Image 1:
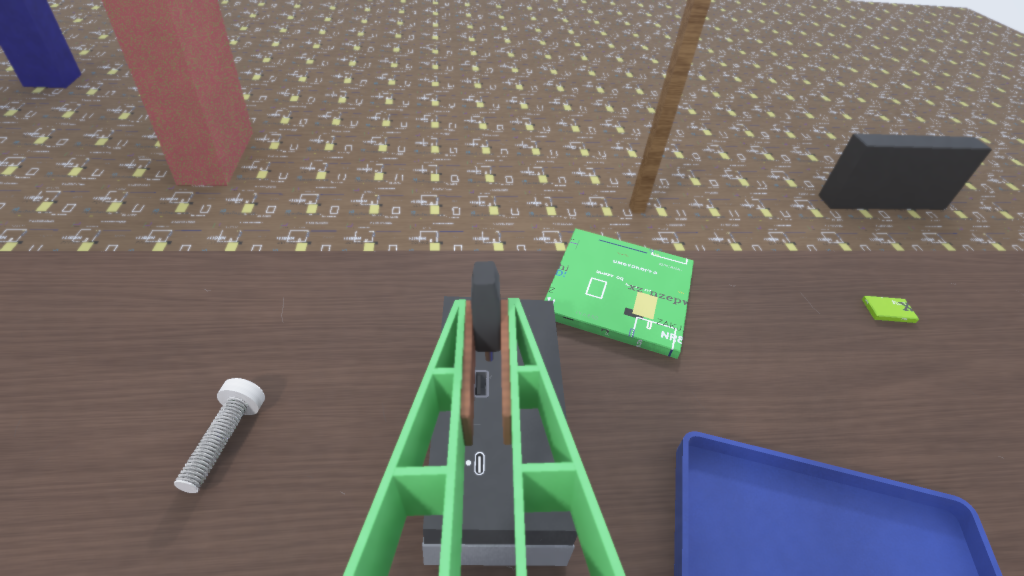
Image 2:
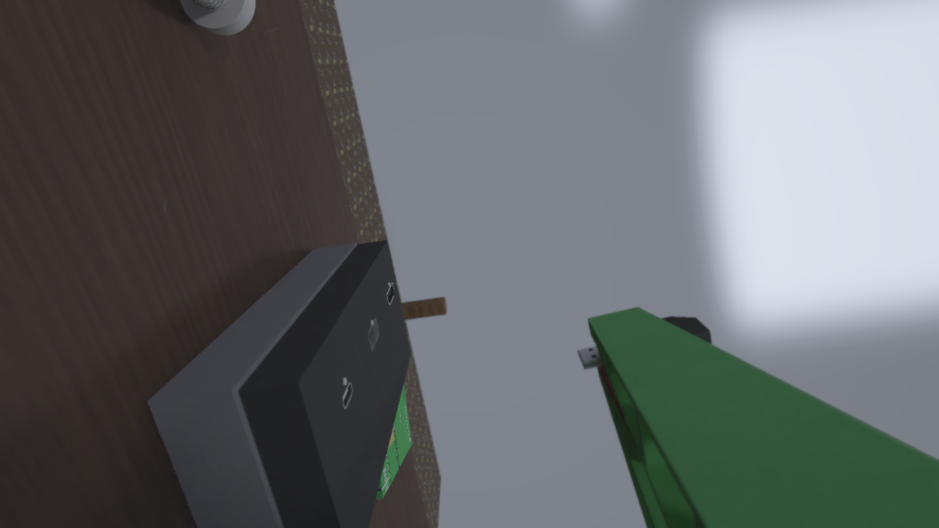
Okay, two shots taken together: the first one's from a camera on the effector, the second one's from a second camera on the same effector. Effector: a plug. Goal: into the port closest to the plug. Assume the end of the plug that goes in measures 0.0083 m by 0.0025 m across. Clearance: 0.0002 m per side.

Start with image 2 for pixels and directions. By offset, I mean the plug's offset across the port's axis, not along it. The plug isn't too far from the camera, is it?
Yes, it is.

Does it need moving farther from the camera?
No.

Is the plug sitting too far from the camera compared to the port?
Yes

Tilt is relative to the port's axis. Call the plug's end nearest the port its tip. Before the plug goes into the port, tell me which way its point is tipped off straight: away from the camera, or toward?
Away

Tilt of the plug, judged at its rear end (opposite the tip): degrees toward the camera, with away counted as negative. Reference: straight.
3°

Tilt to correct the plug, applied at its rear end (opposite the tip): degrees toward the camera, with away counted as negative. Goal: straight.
-3°

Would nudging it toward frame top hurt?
Yes

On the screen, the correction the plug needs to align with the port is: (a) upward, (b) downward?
(b) downward

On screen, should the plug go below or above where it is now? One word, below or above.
below

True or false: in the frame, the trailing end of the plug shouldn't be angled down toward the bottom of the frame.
False

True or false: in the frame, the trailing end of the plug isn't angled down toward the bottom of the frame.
True
